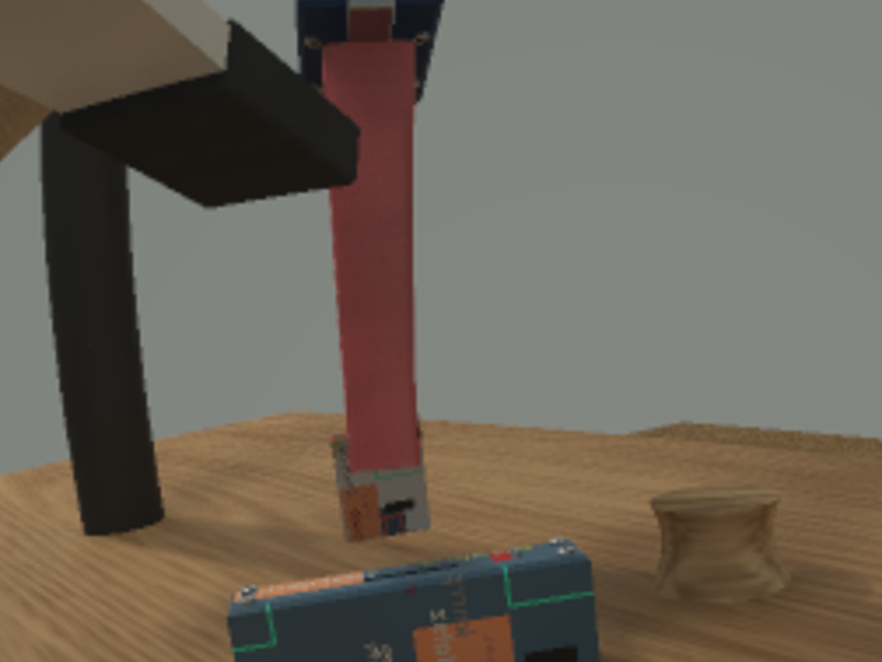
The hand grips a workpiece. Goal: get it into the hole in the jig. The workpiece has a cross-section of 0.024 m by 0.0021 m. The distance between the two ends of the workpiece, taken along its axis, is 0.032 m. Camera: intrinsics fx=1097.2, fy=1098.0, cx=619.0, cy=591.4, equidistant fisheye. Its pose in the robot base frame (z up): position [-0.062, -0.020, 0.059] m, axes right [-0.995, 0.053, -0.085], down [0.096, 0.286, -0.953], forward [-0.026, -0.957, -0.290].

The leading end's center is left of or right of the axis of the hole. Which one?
left

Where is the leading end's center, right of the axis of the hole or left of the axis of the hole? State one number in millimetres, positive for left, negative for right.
4.7

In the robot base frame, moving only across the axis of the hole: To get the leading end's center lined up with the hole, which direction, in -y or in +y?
+y

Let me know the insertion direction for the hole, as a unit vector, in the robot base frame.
[0.00, 0.00, -1.00]

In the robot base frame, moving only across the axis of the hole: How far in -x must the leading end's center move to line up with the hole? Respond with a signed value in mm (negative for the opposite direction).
7.2

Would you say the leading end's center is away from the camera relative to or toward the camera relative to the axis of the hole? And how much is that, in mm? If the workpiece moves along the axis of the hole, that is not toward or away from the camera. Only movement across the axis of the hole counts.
Unclear from this view: probably between 3.0 mm away and 19.0 mm away. A closer look or another angle would help.

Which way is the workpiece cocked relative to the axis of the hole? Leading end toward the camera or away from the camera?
away

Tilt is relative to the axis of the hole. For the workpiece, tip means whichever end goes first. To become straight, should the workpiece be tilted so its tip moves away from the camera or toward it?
It should be tilted so its tip moves toward the camera.

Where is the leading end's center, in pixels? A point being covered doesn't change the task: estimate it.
(388, 534)

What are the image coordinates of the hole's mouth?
(410, 572)

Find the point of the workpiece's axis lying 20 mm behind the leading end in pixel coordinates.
(380, 471)

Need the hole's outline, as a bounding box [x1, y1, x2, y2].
[363, 564, 458, 581]

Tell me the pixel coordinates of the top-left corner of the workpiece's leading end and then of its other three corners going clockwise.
(345, 540), (429, 525), (430, 529), (346, 544)

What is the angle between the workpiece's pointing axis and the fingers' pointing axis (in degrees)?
29.2 degrees

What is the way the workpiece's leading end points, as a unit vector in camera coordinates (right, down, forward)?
[0.00, 0.83, 0.56]

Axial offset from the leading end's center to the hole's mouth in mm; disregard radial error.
7.8 mm

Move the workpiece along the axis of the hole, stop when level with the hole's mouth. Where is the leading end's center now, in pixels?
(391, 561)
